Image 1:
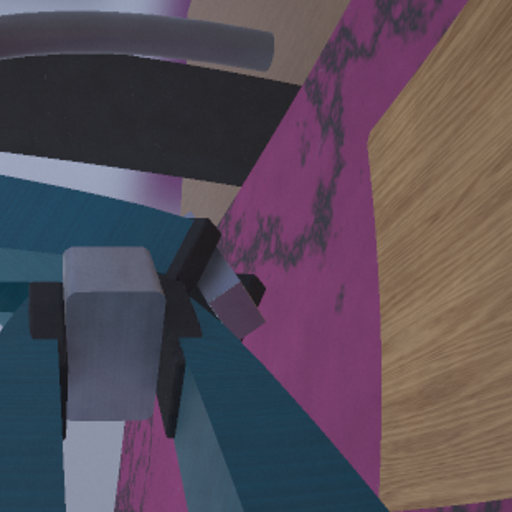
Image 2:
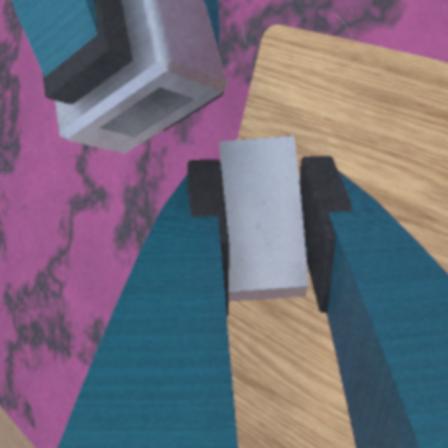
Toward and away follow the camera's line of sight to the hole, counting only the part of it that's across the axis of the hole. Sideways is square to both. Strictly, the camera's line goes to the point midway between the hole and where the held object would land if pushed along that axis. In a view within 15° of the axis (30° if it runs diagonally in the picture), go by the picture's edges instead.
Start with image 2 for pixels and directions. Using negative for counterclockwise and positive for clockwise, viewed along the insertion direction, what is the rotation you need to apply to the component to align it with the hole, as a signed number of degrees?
-36°

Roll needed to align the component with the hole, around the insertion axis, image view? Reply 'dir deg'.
ccw 36

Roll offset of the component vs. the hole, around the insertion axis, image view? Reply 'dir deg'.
cw 36

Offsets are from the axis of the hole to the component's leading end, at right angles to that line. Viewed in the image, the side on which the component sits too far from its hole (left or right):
Right

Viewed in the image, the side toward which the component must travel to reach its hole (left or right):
Left

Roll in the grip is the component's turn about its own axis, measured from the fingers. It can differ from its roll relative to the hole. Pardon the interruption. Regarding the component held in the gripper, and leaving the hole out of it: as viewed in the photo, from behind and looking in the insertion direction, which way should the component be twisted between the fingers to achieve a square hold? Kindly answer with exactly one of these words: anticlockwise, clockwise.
clockwise

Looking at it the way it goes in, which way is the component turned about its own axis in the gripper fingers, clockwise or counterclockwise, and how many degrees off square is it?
6° counterclockwise

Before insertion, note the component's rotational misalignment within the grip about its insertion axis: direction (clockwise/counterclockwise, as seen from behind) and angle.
Counterclockwise, 6°

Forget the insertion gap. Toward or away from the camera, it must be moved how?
Toward the camera

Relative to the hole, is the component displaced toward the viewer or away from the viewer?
Away from the viewer

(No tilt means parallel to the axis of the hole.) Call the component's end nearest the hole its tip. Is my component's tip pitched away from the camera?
Yes.

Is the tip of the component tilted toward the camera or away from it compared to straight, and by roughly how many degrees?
Away from the camera, 4°

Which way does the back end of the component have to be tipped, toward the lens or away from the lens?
Away from the lens

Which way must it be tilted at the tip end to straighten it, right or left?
left
